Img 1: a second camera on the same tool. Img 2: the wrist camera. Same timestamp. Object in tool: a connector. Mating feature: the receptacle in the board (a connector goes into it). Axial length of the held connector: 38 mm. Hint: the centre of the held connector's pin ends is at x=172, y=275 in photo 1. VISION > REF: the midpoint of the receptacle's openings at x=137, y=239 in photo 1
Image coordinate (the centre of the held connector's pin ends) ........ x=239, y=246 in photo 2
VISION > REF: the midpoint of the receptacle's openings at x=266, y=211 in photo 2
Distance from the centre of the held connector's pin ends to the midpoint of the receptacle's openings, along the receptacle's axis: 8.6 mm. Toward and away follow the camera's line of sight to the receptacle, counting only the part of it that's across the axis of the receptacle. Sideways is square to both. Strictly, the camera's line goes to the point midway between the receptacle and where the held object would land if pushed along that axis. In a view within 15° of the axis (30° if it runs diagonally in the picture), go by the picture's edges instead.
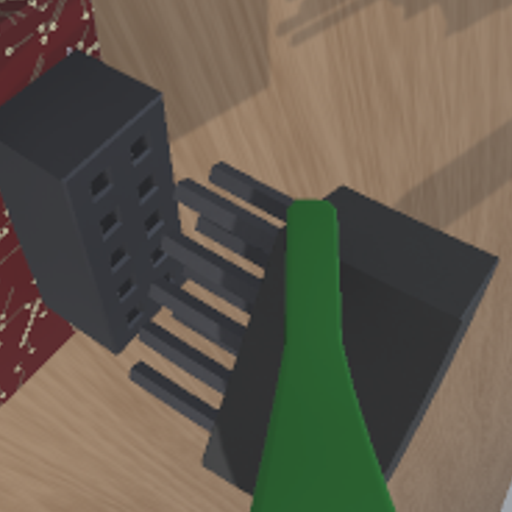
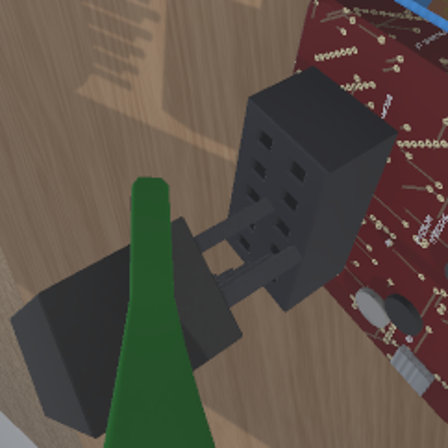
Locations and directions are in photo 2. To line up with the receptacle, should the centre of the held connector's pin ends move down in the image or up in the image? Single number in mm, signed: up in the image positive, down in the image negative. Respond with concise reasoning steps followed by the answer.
Leading end at x=239, y=246, receptacle at x=266, y=211
Gap along the axis ≈ 8.6 mm
Pushed straight in, it lands at x=274, y=224
Its miss has a component of 15.6 px down in the image
Scale that way ≈ 5.79 px/mm
Offset = 15.6 / 5.79 = 2.7 mm
Final answer: 2.7
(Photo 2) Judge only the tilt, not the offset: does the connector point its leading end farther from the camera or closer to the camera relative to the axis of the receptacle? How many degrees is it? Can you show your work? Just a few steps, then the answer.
Leading end at x=239, y=246
30 mm back along its center line: x=92, y=335
If it were straight, that would be at x=92, y=339
The difference has a component of 1.1 px closer to the camera
At about 1.09 px/mm, that's 1.1 / 1.09 = 1.0 mm
Its tail end leans asin(1.0 / 30) = 2° that way, so its leading end points farther from the camera
Final answer: Farther, 2 deg
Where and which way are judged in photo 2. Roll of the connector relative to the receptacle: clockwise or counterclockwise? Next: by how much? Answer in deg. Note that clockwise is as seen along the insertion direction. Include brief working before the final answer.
Across its leading end, its midline runs from x=224, y=219 to x=254, y=275
Matched to the receptacle, that would run from x=221, y=224 to x=258, y=270
So it's rolled about 26° clockwise
Final answer: Clockwise, 26 deg
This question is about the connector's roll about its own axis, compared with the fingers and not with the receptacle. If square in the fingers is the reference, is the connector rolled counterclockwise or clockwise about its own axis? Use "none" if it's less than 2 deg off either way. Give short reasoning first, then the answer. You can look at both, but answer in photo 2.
Across its leading end, its midline runs from x=224, y=219 to x=254, y=275
Square in the fingers, that would run from x=221, y=224 to x=258, y=270
So it's rolled about 26° clockwise
Final answer: Clockwise
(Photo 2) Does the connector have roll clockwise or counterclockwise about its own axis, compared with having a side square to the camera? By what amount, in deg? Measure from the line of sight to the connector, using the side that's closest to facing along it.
Clockwise, 3 deg
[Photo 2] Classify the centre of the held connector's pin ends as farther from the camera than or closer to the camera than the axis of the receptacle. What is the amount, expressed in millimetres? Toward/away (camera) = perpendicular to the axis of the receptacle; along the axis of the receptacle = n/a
Closer, 0.2 mm
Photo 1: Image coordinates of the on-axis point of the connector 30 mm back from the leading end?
x=362, y=383
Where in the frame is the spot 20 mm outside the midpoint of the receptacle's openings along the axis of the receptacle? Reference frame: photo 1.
x=251, y=305
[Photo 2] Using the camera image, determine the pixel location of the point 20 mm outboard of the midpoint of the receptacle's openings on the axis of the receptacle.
x=179, y=264
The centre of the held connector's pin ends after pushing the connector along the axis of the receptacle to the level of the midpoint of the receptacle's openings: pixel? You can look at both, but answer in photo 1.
x=125, y=247
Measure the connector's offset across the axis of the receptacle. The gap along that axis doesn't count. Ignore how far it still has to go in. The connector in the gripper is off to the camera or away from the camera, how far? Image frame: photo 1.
To the camera, 1.9 mm.
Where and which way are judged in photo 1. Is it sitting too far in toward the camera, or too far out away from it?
Too far in toward the camera
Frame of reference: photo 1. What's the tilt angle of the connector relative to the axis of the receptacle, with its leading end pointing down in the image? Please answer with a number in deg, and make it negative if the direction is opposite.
-1
